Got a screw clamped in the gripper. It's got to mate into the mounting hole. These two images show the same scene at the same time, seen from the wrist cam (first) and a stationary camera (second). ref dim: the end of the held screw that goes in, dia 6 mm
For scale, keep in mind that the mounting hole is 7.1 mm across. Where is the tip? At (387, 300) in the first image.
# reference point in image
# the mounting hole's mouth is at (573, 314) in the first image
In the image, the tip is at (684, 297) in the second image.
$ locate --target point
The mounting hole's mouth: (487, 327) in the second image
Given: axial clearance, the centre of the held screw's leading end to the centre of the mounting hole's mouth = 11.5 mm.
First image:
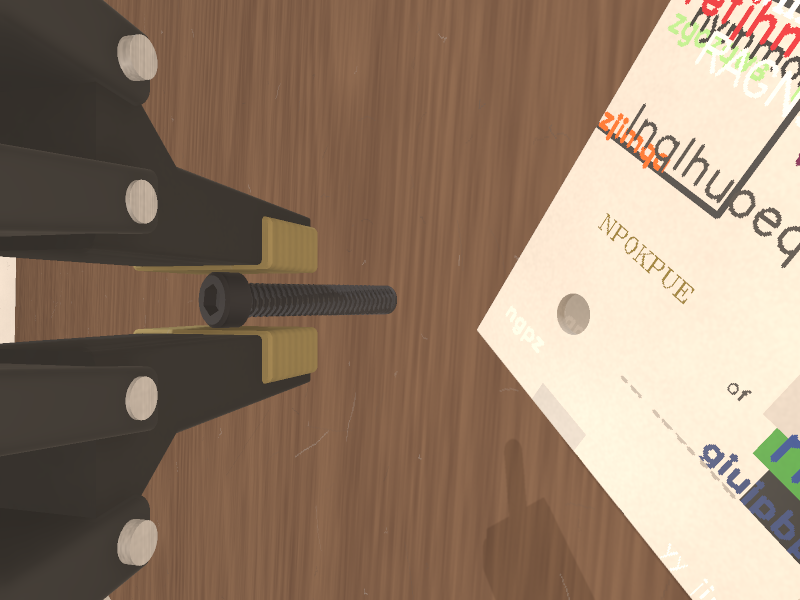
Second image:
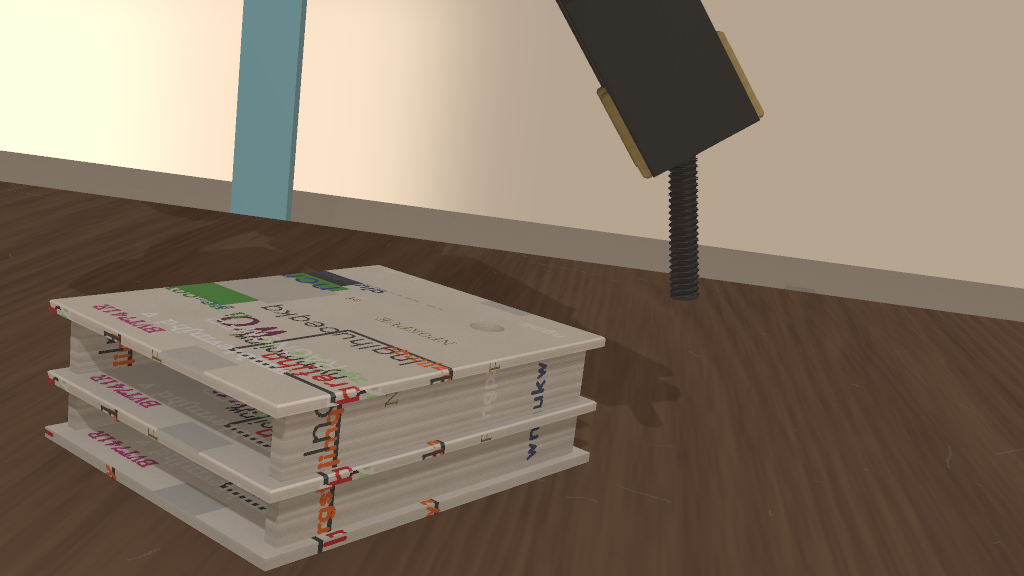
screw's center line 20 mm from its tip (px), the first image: (311, 300)
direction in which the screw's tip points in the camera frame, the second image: [0.04, 0.98, 0.22]
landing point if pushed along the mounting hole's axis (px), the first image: (430, 300)
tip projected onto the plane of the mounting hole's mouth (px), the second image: (675, 352)
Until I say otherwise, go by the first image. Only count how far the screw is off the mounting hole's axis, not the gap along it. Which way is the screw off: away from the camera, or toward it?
away
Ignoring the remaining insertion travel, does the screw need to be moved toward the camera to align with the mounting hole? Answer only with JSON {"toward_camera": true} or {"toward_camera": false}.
{"toward_camera": true}
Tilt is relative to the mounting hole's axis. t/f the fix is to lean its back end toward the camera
false
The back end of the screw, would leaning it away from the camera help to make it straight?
Yes
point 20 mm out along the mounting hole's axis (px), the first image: (488, 315)
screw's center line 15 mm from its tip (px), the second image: (683, 222)
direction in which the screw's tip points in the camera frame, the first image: [0.69, 0.00, 0.72]
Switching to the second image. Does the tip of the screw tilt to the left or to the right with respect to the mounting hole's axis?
right
